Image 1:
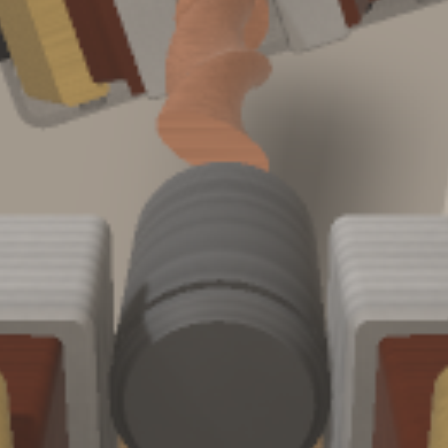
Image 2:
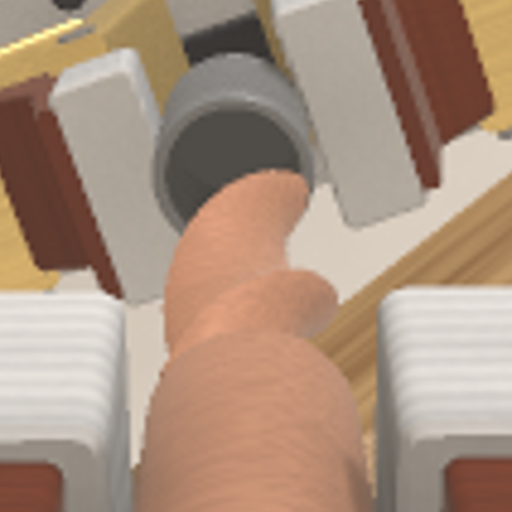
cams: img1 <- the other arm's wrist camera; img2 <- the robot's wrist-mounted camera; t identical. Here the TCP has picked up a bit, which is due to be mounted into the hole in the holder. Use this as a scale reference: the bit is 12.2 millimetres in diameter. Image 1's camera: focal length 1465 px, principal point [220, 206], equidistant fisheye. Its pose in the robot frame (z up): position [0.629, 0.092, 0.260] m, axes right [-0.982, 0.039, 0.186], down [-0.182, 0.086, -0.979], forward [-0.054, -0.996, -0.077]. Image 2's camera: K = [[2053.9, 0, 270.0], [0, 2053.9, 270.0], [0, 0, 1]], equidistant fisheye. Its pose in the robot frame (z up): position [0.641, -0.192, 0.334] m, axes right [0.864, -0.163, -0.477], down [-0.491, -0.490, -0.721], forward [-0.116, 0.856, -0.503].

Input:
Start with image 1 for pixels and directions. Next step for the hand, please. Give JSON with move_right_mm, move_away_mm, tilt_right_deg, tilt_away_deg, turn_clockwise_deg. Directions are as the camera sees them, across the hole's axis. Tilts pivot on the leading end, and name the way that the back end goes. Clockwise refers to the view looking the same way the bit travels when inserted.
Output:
{"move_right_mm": 1.5, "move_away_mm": -0.1, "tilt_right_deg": 0, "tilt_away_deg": 0, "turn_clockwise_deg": 0}
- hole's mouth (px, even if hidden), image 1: [225, 245]
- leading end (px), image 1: [213, 146]
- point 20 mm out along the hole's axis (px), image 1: [228, 160]
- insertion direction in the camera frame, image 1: [-0.02, 0.38, -0.93]
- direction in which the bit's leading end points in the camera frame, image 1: [-0.02, 0.38, -0.93]
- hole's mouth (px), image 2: [233, 175]
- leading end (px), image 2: [250, 230]
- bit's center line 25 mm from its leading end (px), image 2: [251, 316]
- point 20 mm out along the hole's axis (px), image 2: [232, 226]
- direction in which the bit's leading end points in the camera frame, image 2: [-0.01, -0.25, 0.97]
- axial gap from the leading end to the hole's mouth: 2.4 cm
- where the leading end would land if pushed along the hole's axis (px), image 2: [249, 170]
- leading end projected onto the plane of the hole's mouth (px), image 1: [206, 245]

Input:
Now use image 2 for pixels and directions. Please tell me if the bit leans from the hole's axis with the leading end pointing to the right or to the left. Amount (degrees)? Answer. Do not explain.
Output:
0°

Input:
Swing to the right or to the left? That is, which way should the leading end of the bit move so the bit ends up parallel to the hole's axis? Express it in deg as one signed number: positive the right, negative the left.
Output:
0
